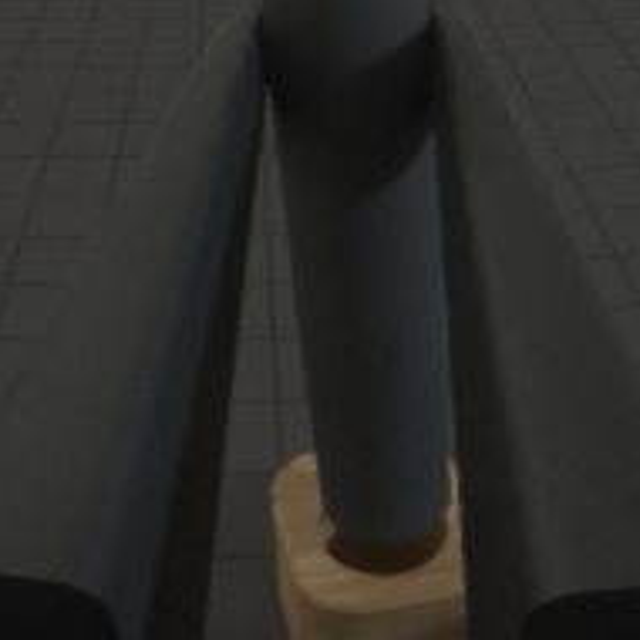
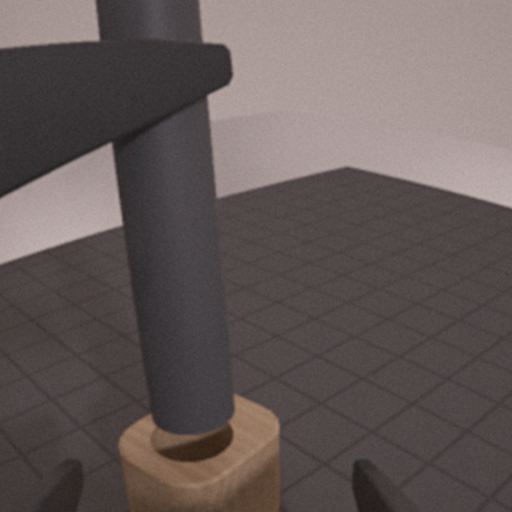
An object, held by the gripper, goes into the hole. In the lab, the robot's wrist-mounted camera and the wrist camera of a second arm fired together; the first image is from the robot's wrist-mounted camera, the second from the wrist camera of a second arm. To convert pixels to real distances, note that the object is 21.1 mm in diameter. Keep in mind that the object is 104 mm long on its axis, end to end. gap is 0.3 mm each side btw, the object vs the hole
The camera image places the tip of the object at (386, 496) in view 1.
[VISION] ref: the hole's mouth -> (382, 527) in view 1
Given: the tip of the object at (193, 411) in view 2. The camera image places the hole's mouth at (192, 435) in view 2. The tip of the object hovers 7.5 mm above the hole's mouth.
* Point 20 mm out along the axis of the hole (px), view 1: (383, 448)
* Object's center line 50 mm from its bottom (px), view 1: (365, 259)
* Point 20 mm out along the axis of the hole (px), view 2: (185, 369)
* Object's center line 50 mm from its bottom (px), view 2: (170, 216)
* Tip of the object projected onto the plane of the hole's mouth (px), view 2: (195, 435)
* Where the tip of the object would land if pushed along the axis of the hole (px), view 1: (386, 524)

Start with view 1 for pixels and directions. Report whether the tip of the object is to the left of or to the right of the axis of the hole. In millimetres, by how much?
Right, 0.5 mm

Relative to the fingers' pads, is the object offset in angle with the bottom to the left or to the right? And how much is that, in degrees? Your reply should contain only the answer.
Right, 4 deg

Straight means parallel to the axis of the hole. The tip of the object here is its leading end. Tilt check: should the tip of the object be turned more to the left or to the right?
left

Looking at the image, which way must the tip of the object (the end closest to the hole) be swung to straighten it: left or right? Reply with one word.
left

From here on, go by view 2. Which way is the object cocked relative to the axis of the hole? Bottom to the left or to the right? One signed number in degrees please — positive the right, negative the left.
+2

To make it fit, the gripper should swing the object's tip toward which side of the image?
Left
